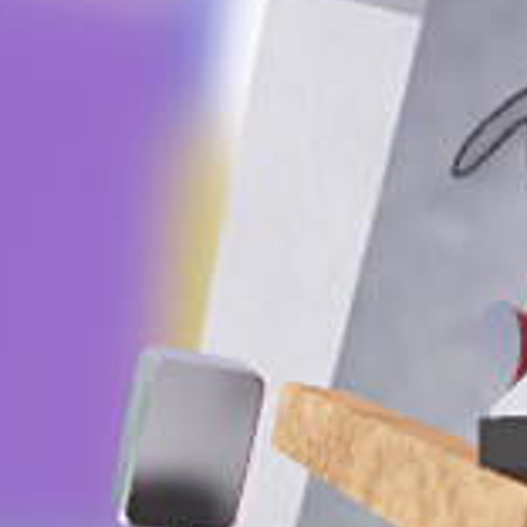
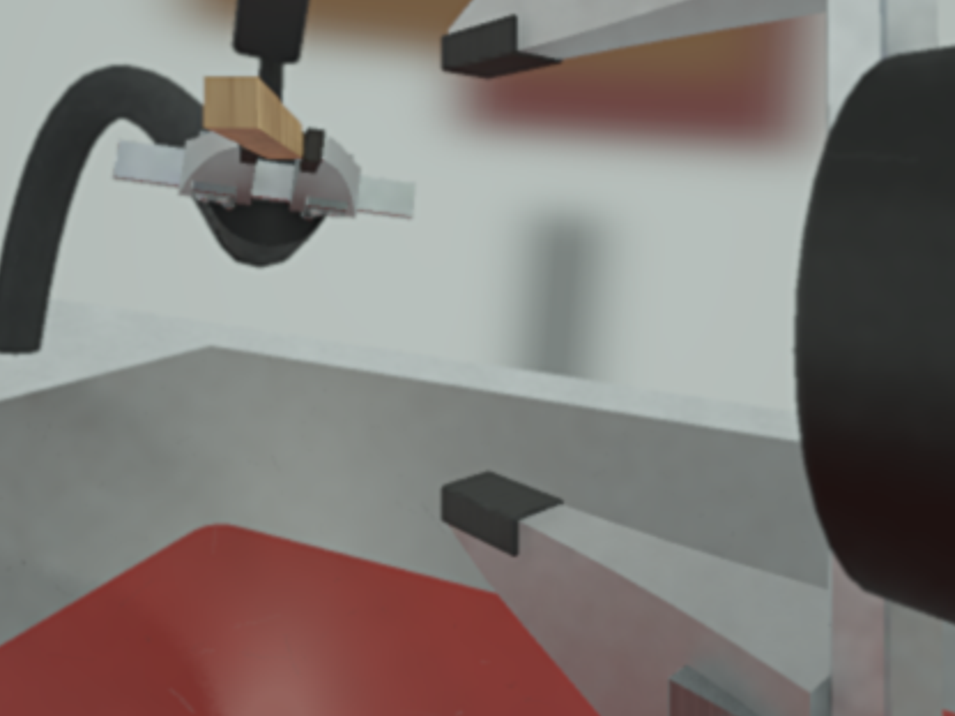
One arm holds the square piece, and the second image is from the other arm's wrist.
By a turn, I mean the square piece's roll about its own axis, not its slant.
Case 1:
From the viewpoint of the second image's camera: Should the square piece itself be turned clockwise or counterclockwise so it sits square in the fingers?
Clockwise
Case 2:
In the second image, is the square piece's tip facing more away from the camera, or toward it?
Toward
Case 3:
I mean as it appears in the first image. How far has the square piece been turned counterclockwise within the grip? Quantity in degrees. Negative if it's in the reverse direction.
-9
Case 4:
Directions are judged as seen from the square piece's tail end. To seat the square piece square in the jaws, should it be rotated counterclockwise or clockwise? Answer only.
Counterclockwise
